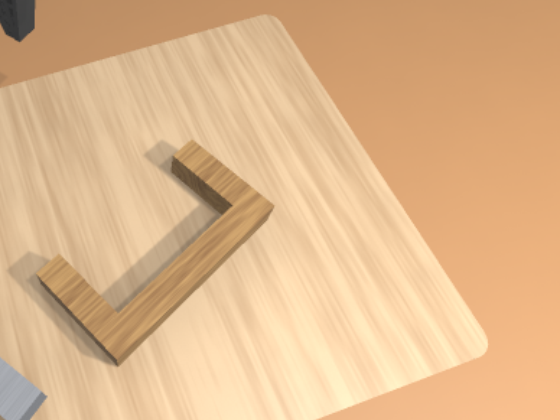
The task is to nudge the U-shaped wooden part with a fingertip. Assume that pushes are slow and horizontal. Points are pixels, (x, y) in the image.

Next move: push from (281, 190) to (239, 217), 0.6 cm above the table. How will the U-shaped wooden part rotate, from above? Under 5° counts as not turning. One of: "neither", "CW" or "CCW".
neither
